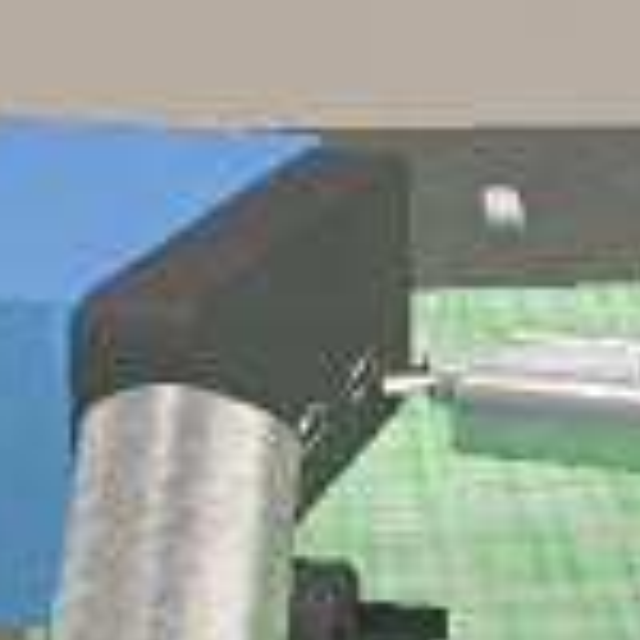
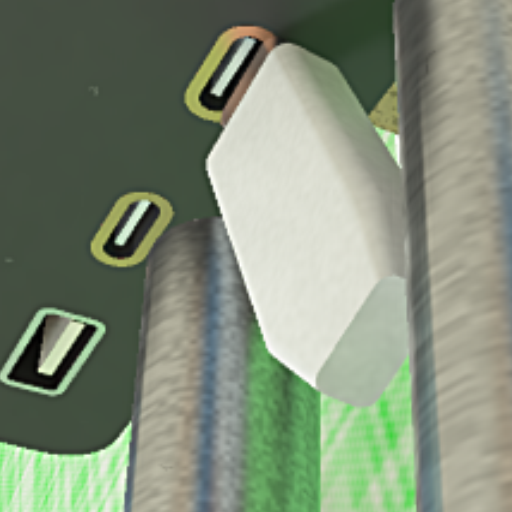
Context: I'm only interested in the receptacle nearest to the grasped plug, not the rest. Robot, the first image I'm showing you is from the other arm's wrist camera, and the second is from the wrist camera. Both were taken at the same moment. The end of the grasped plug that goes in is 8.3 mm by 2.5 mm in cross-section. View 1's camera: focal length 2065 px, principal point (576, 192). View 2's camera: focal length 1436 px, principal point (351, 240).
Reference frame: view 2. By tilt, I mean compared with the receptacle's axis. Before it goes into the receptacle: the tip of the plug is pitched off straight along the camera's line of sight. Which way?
Away from the lens
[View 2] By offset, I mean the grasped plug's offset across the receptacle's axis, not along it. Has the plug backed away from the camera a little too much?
No
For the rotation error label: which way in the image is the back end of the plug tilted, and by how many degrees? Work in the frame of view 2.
Right, 10.2°
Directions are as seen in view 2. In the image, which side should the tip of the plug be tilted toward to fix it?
Right
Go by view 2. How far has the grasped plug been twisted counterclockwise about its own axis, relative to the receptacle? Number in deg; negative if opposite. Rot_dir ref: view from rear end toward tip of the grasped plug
-6.8
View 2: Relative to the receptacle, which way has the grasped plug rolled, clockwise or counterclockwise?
Clockwise
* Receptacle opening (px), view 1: (362, 376)
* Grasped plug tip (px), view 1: (378, 381)
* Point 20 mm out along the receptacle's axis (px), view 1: (499, 388)
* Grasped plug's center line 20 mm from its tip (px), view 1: (517, 372)
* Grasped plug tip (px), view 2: (255, 84)
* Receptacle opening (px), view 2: (232, 74)
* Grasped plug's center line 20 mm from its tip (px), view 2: (309, 198)
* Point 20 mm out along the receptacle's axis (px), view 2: (220, 285)
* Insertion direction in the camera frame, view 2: [-0.01, -0.78, 0.63]
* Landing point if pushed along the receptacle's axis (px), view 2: (256, 66)
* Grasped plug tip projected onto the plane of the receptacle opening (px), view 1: (365, 380)
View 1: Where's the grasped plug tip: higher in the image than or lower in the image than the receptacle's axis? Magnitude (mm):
1 mm lower
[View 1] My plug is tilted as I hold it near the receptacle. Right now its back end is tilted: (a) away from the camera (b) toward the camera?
a
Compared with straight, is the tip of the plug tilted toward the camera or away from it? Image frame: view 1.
The tip is tilted 25.0° toward the camera.
